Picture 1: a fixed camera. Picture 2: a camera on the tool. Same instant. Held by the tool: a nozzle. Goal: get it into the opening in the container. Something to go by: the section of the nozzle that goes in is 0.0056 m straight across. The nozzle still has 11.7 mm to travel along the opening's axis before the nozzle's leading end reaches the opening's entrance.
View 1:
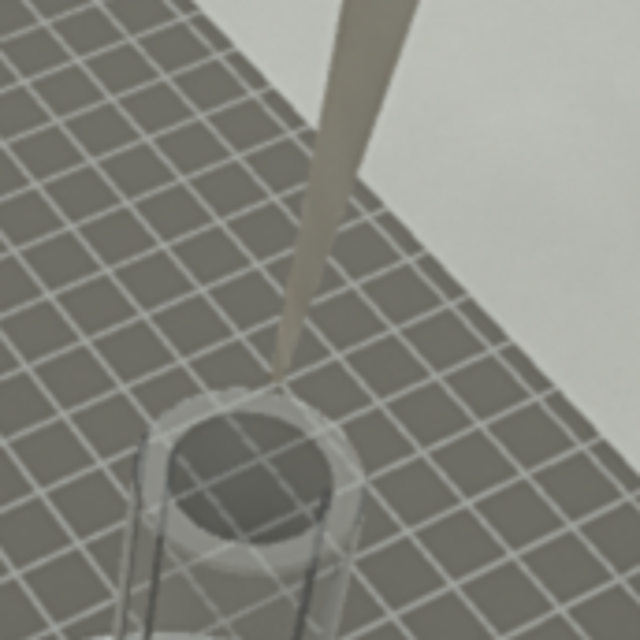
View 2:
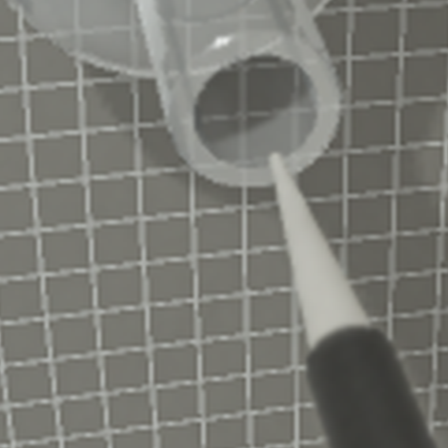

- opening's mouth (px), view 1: (249, 476)
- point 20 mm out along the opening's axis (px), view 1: (278, 314)
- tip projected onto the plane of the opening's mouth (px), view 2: (255, 102)
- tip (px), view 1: (276, 379)
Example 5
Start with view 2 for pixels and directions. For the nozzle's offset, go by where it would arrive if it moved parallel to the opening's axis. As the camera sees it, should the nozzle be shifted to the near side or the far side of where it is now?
the far side
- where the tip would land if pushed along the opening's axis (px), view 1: (260, 471)
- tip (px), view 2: (275, 157)
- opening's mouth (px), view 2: (256, 111)
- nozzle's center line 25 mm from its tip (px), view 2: (315, 268)
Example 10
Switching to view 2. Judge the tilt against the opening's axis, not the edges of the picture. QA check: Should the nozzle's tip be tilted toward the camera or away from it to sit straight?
The tip should be tilted 8° toward the camera.
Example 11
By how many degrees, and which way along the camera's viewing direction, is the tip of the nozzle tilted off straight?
8° away from the camera
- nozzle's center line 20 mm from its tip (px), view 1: (330, 182)
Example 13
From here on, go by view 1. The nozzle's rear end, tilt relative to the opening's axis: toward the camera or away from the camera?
away
